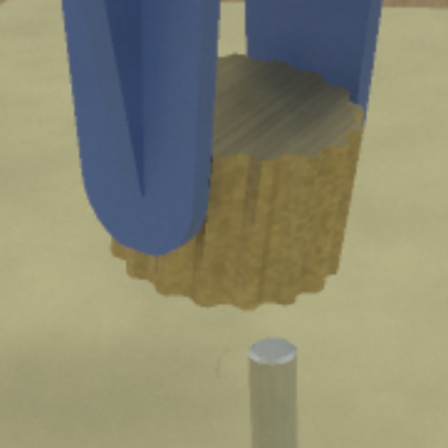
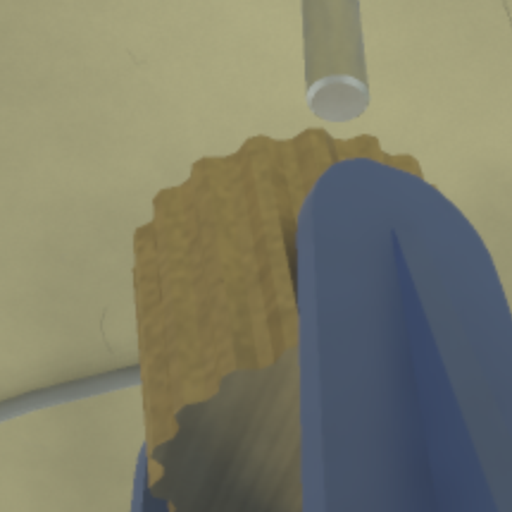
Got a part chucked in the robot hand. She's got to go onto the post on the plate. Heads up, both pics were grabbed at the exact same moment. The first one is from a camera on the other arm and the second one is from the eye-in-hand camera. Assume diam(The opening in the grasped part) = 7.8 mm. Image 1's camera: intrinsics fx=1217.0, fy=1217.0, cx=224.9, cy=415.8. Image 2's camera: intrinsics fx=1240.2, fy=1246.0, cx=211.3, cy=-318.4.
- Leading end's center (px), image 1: (224, 246)
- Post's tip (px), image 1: (272, 348)
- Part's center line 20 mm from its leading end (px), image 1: (239, 117)
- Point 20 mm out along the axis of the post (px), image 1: (269, 229)
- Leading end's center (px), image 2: (288, 240)
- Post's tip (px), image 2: (338, 102)
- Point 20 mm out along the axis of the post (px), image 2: (350, 248)
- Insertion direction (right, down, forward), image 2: [0.03, -0.45, 0.89]
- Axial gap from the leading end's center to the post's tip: 17.8 mm
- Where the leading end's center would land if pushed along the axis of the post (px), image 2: (284, 112)
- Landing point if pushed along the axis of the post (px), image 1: (229, 350)
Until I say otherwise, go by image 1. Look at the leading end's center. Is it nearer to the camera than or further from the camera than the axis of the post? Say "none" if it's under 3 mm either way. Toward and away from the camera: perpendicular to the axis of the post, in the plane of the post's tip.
none
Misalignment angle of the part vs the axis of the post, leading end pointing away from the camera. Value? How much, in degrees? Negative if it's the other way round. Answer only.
4
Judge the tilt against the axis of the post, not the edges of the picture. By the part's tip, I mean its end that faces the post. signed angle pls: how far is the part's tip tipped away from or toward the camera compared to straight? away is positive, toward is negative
+4°
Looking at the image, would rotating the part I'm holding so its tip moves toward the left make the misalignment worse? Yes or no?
Yes
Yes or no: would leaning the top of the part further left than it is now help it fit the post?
yes
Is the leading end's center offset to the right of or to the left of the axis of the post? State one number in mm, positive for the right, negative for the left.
-6.6
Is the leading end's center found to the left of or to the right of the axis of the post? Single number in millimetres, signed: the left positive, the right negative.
6.6
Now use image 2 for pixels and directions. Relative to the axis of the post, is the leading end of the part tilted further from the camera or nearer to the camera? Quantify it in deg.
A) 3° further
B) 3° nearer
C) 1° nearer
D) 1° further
B
